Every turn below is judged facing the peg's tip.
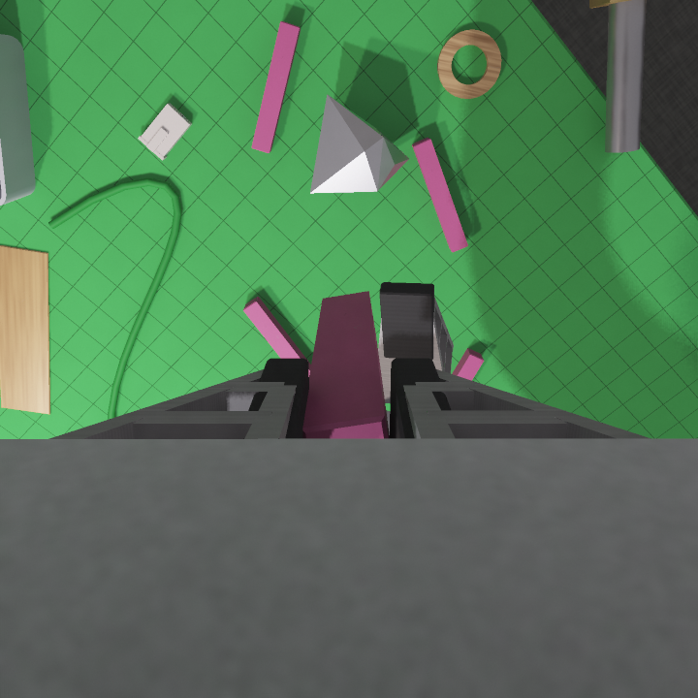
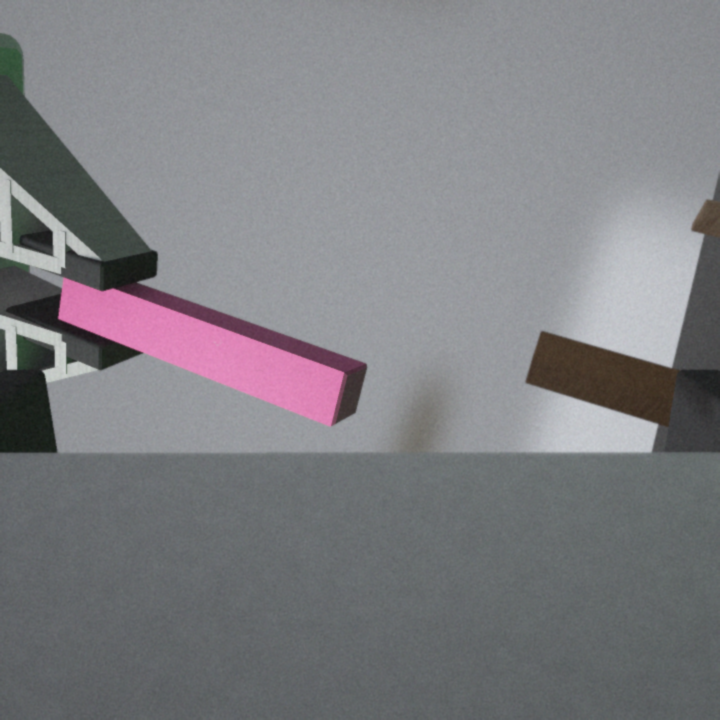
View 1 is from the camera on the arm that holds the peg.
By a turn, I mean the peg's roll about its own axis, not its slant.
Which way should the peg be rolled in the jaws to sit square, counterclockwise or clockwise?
counterclockwise

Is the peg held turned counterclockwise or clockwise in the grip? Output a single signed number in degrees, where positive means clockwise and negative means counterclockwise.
+9
